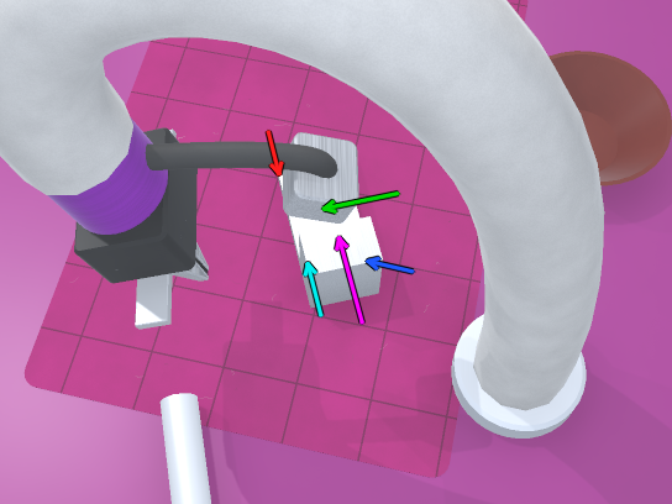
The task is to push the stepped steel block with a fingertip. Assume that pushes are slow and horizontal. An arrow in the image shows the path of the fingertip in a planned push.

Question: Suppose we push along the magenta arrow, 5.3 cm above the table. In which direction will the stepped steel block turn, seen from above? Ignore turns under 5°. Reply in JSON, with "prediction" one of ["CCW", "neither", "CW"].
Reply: {"prediction": "neither"}
